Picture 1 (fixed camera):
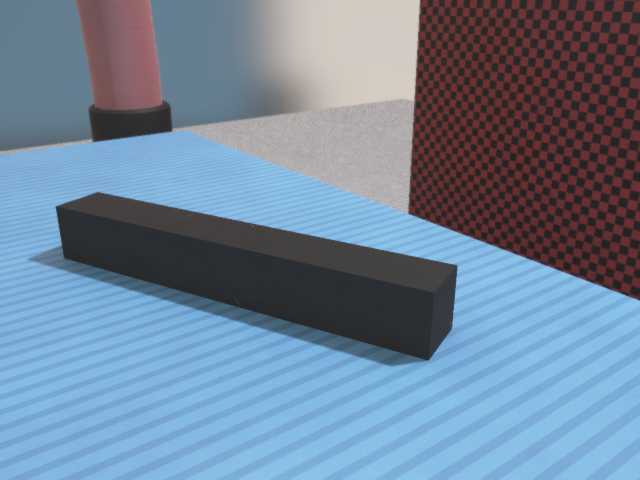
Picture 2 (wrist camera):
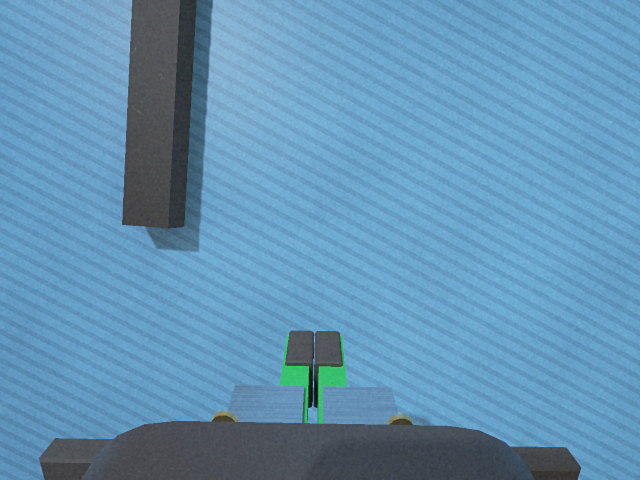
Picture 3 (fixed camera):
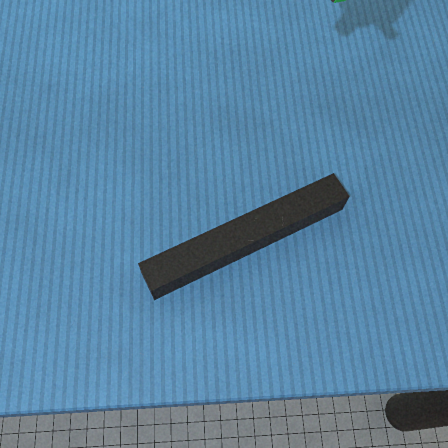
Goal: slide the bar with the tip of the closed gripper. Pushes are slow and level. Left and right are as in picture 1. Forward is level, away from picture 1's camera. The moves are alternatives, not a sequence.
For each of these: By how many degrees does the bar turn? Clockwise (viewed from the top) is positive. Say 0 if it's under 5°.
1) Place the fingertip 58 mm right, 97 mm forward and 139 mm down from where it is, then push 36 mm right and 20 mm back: 0
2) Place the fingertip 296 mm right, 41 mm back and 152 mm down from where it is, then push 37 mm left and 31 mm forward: 0
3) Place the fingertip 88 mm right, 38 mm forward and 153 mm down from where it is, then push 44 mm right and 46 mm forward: 25
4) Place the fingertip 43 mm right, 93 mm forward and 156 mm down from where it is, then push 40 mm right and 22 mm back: 0
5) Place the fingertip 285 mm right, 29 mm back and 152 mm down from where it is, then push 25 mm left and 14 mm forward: 0
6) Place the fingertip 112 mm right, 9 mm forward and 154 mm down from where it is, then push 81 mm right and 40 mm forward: 29
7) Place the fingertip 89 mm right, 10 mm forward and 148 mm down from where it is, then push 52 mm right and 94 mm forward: 33
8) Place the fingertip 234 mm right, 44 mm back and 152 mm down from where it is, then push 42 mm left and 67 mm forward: -19
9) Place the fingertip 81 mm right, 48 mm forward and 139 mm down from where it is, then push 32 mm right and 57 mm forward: 24
